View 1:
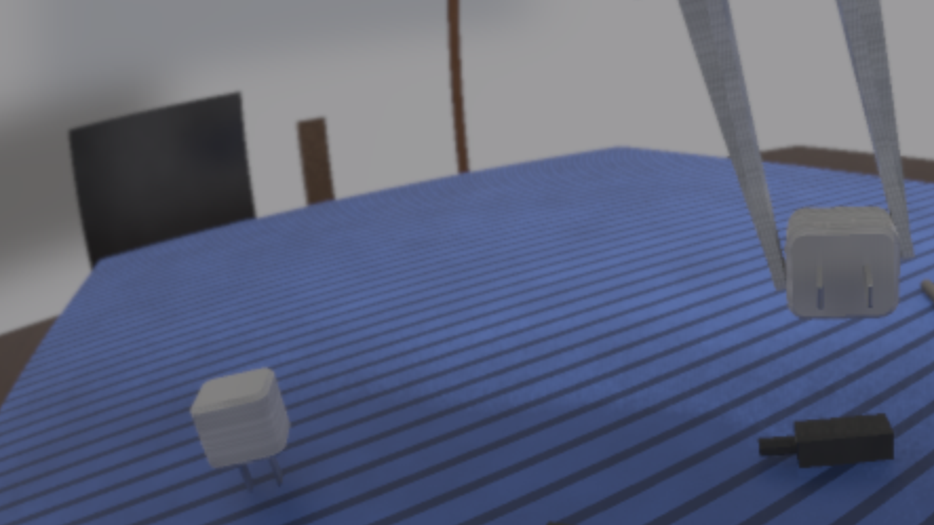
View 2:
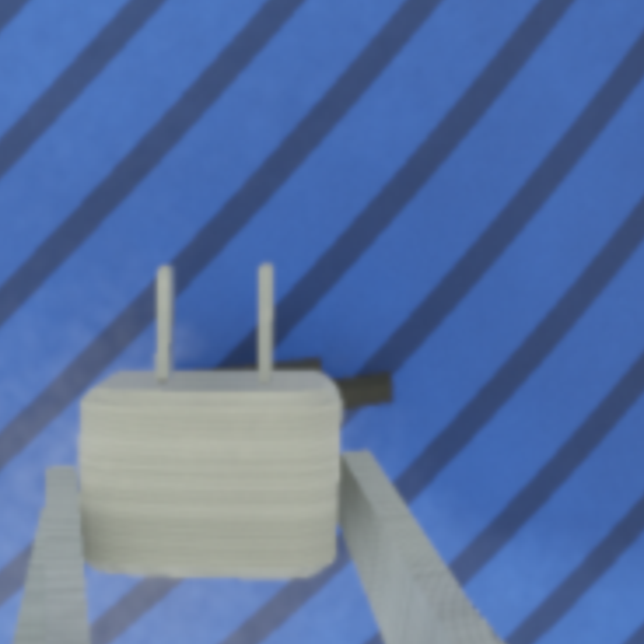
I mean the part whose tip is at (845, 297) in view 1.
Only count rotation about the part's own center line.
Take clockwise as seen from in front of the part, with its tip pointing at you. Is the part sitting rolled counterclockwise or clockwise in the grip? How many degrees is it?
Clockwise, 12°

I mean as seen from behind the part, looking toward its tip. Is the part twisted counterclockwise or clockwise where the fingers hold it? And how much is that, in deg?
Counterclockwise, 12°

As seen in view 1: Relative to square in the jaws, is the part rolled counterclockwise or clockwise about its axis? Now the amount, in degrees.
Clockwise, 12°
